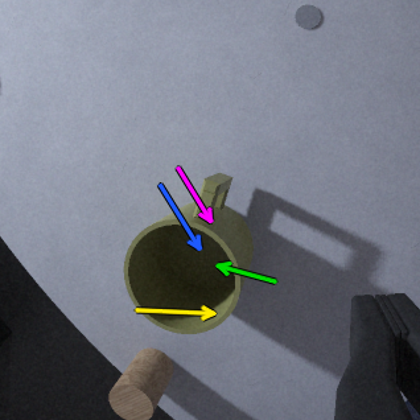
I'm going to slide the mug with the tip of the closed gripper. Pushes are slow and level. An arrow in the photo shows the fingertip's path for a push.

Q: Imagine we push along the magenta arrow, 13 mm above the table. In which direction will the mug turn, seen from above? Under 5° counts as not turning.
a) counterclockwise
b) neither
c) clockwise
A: c
